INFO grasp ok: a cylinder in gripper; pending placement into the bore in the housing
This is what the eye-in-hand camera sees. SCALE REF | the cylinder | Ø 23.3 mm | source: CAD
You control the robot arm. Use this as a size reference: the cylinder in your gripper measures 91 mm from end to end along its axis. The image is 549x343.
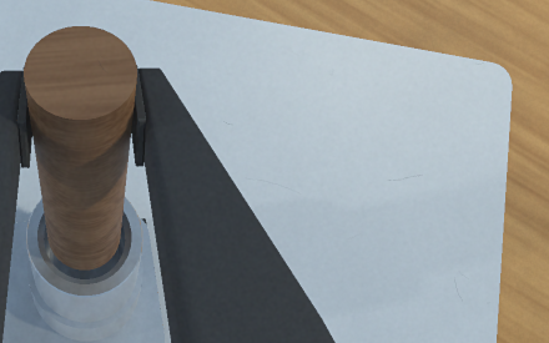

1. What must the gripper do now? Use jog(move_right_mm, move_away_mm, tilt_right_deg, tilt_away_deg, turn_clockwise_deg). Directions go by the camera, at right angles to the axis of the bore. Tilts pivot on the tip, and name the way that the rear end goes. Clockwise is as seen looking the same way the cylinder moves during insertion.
jog(0.1, -0.1, 0, 0, 0)
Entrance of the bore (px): (84, 234)
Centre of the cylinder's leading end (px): (83, 232)
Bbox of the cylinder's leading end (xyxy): [47, 197, 120, 270]
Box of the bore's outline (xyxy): [43, 195, 125, 277]
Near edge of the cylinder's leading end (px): (84, 270)
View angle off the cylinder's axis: 20°
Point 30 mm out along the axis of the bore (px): (83, 196)
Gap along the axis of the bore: 1.7 mm
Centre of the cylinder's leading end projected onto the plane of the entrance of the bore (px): (83, 234)
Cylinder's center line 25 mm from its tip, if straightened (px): (83, 200)
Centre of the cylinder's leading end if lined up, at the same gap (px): (84, 232)
